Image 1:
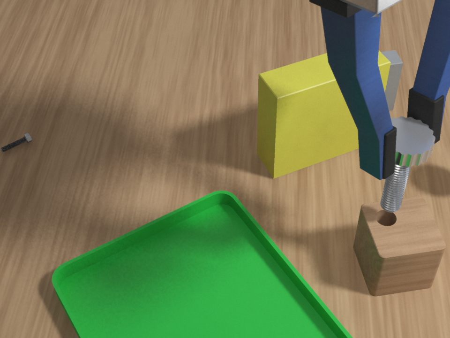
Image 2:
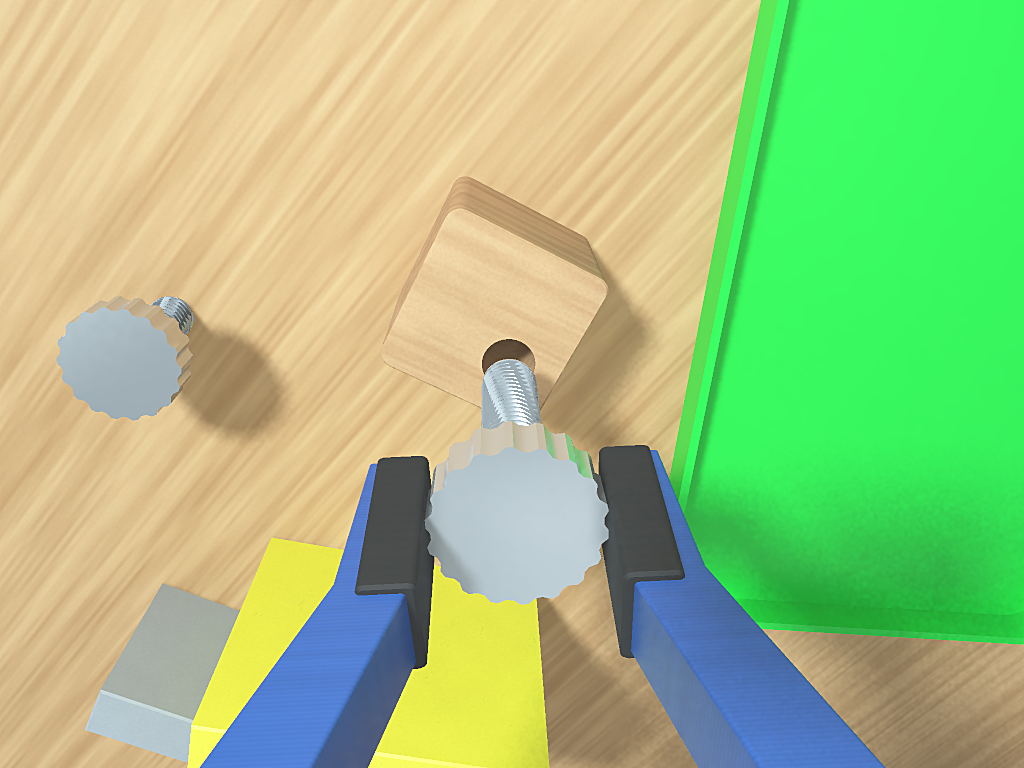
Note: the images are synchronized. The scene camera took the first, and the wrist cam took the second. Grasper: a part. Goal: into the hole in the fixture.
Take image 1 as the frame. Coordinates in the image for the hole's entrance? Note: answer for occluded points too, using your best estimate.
[386, 217]
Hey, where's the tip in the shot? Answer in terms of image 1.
[390, 205]
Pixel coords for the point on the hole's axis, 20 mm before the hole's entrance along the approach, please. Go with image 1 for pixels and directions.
[391, 196]
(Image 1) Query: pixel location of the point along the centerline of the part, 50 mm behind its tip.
[404, 144]
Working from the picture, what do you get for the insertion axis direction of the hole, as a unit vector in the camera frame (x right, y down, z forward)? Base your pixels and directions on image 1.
[0.02, 0.68, 0.73]
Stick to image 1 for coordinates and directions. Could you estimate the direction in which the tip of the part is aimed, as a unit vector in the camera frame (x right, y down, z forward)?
[0.02, 0.68, 0.73]
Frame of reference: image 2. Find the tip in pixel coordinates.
[509, 382]
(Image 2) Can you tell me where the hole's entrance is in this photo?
[508, 364]
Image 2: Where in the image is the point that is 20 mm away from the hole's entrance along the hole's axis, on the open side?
[510, 400]
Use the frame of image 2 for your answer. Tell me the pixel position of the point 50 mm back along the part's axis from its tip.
[516, 504]
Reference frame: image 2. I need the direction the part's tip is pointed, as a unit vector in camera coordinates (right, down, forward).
[-0.03, -0.40, 0.92]
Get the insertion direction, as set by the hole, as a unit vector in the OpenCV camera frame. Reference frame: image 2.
[-0.02, -0.40, 0.92]
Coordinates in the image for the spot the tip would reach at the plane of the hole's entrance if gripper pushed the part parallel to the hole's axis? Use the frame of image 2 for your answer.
[508, 361]
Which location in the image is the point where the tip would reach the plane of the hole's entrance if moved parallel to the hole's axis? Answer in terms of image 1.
[387, 218]
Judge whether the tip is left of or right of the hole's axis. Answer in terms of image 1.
right
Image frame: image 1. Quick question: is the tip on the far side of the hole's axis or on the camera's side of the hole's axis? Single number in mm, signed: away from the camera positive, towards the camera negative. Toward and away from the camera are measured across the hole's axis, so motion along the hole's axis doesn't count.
0
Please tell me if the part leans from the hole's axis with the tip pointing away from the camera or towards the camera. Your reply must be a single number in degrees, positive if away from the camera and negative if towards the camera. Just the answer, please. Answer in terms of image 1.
0
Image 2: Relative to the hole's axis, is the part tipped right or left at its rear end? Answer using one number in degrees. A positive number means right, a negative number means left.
0
